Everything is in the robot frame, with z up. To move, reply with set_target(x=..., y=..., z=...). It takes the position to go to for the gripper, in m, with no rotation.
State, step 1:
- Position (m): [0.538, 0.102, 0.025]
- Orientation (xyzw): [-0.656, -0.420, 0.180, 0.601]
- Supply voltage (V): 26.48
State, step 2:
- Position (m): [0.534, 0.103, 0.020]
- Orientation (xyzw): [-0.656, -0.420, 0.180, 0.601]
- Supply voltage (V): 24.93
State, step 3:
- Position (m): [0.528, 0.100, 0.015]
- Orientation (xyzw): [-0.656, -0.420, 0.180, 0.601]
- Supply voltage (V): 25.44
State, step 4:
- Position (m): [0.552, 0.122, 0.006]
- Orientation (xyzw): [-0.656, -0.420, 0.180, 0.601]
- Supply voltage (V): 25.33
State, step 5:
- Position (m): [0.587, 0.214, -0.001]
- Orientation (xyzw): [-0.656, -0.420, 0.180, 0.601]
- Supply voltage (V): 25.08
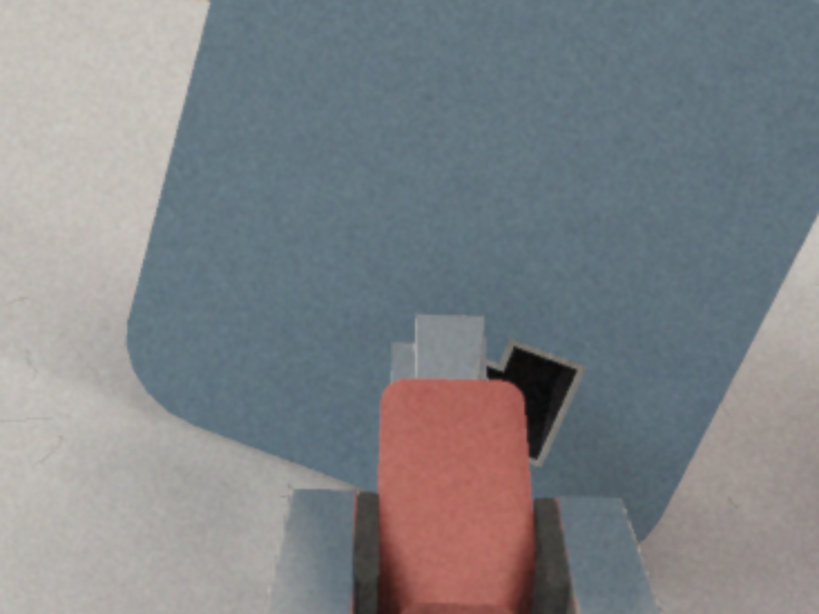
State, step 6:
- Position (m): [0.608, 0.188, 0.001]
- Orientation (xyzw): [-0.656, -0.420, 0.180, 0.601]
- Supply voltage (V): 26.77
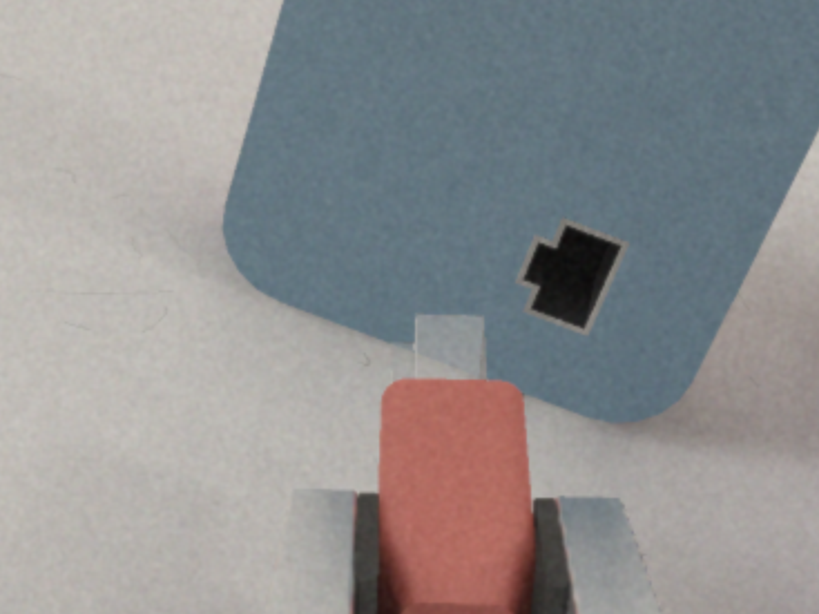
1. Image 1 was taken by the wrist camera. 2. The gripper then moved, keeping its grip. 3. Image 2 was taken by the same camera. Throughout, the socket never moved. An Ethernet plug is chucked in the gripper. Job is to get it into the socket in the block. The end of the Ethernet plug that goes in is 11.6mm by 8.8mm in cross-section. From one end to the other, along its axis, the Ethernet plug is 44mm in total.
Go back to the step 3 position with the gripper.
set_target(x=0.528, y=0.100, z=0.015)
